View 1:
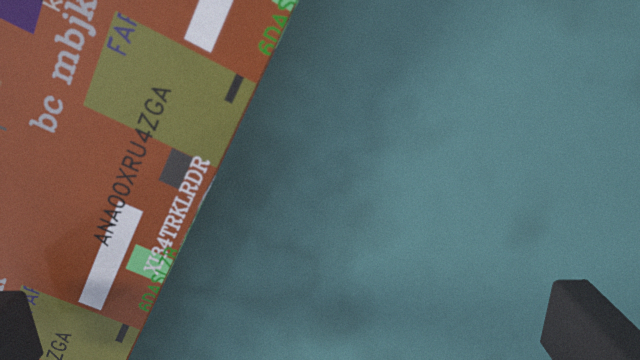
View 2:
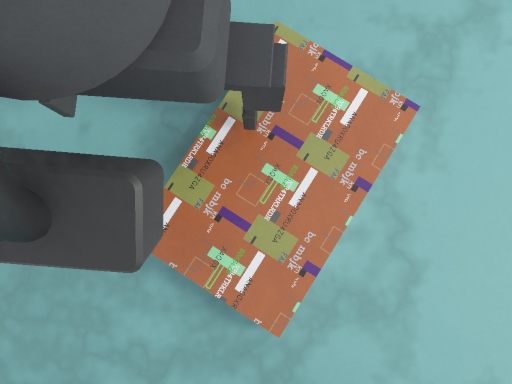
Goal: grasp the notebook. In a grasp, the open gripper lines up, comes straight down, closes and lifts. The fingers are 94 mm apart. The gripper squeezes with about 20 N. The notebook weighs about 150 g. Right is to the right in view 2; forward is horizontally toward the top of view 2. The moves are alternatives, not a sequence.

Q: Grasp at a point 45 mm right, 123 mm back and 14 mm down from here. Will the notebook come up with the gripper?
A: No.

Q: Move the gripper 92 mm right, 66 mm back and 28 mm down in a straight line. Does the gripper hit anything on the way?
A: Yes

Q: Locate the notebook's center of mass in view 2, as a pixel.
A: (276, 173)
